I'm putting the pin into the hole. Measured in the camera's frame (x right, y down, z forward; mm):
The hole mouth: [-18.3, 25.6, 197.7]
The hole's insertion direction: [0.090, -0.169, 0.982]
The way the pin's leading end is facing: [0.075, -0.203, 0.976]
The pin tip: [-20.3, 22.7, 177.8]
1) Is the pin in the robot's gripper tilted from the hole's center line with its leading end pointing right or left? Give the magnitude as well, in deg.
left, 0.8°
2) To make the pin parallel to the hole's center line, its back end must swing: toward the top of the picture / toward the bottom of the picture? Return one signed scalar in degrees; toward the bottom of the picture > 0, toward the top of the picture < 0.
-2.0
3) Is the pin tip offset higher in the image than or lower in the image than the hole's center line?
higher
